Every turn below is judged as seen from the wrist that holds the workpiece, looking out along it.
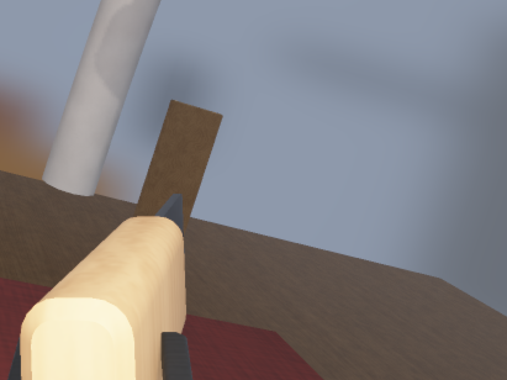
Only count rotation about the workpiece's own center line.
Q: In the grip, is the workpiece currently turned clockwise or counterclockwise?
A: Counterclockwise
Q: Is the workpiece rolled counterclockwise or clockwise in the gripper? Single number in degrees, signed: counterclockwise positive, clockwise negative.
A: 2
